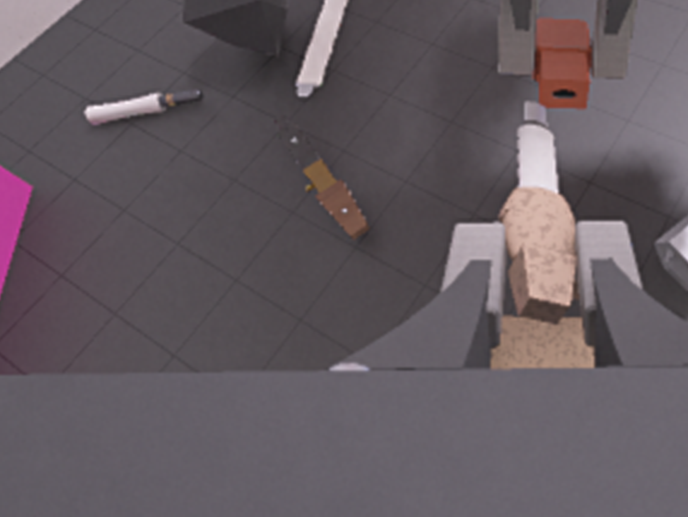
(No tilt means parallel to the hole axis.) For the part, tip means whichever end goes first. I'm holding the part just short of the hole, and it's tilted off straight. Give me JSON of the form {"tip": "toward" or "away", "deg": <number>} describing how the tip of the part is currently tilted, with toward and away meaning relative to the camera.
{"tip": "away", "deg": 4}
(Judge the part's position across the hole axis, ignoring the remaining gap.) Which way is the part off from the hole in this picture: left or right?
left
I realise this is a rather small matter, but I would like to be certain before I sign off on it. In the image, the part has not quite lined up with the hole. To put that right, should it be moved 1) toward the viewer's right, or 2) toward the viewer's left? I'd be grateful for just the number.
1
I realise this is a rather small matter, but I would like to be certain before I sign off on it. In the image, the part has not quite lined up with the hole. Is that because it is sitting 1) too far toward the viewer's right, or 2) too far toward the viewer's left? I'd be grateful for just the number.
2
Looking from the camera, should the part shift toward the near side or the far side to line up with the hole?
Far side
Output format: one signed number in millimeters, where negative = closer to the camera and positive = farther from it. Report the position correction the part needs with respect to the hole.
3.5
